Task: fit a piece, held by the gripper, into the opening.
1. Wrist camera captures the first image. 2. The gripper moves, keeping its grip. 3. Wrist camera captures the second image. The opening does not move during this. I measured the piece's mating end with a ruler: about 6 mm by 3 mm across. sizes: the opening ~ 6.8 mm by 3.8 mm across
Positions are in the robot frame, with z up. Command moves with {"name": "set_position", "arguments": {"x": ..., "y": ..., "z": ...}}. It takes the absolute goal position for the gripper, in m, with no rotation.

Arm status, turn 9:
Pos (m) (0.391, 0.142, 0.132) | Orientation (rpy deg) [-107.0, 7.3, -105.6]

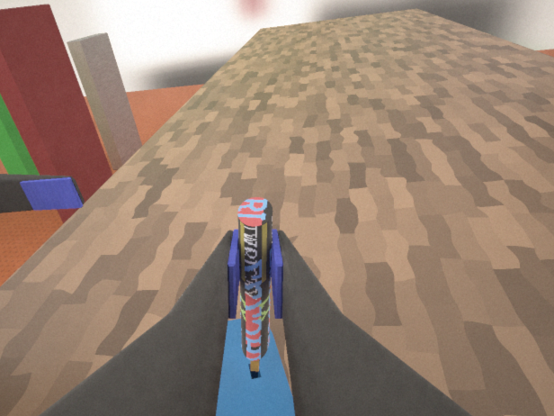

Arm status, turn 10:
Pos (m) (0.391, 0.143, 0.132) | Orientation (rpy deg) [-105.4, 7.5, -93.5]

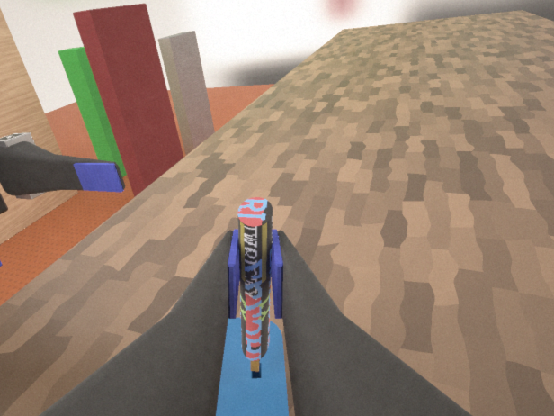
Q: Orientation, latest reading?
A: [-105.4, 7.5, -93.5]

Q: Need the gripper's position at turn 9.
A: (0.391, 0.142, 0.132)
